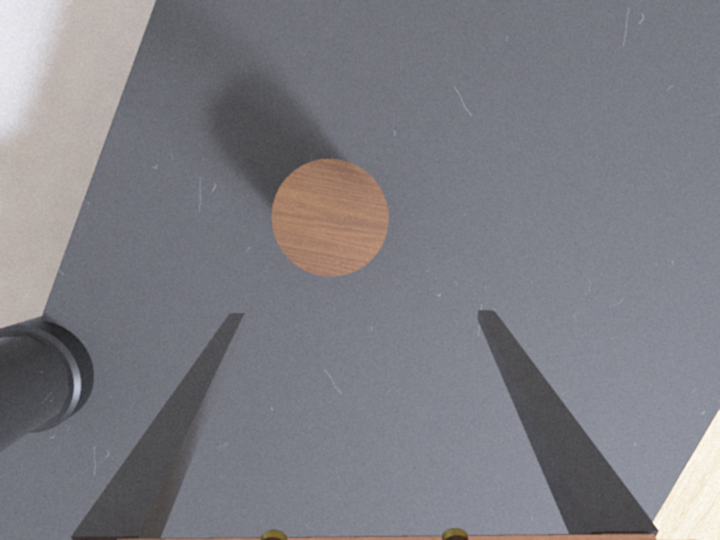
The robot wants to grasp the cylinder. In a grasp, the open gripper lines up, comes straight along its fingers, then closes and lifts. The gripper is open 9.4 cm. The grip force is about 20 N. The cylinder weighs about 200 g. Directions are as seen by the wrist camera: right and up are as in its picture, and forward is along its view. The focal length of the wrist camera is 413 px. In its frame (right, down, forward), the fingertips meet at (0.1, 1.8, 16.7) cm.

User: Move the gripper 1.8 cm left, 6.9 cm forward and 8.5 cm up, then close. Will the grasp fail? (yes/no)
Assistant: yes
